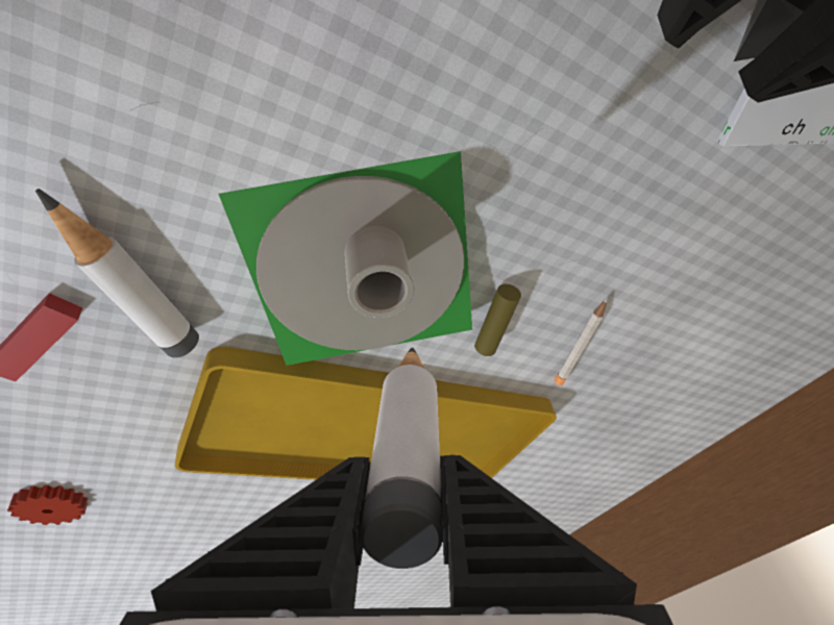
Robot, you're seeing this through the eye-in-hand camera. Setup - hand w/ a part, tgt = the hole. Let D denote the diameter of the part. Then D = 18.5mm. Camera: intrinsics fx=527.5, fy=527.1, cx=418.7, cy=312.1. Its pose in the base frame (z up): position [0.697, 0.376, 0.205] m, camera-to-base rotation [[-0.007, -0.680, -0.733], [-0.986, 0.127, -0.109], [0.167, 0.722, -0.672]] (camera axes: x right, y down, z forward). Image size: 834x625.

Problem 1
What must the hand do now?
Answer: Tilt the part's tail end 7° right and 20° away from the camera, pivoting on its leading end. Move the part 0.8 cm left and 0.8 cm toward the camera. Then push it straight in.

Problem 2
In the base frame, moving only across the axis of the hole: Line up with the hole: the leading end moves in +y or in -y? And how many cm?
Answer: +y, 0.9 cm

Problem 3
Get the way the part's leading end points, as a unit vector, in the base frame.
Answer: [-0.45, -0.16, -0.88]

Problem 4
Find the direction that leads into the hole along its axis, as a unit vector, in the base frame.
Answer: [-0.13, -0.01, -0.99]

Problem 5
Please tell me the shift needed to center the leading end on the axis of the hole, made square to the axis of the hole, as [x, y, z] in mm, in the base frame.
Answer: [6.7, 8.8, -1.0]
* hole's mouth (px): [381, 292]
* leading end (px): [412, 349]
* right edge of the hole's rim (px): [405, 288]
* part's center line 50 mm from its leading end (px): [408, 416]
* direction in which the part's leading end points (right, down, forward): [0.01, -0.35, 0.94]
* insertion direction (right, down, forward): [-0.15, -0.63, 0.76]
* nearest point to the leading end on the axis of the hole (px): [389, 339]
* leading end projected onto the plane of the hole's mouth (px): [402, 302]
